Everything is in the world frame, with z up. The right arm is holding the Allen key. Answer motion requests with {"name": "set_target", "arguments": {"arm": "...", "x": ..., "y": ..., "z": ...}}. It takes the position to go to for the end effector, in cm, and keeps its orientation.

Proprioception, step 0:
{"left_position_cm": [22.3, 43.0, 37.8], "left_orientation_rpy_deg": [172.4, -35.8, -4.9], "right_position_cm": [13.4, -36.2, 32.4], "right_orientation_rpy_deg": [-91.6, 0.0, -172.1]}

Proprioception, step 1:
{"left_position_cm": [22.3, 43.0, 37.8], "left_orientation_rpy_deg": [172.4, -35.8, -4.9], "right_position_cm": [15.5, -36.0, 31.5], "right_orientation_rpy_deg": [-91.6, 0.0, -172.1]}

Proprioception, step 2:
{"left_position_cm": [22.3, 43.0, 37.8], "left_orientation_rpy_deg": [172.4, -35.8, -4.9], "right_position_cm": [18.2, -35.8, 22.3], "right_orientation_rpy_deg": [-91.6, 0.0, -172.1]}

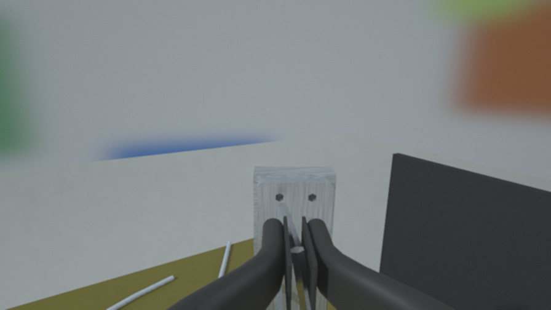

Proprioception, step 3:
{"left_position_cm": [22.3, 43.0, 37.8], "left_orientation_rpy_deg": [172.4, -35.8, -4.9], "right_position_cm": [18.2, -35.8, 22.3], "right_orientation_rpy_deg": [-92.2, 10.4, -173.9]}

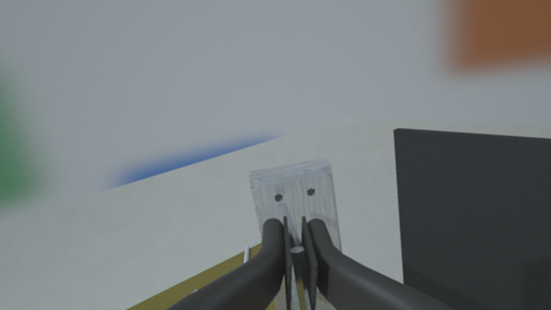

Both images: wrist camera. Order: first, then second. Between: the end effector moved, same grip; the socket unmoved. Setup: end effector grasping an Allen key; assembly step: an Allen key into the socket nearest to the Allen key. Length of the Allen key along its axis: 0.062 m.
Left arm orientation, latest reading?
[172.4, -35.8, -4.9]
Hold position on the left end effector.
{"name": "set_target", "arguments": {"arm": "left", "x": 22.3, "y": 43.0, "z": 37.8}}
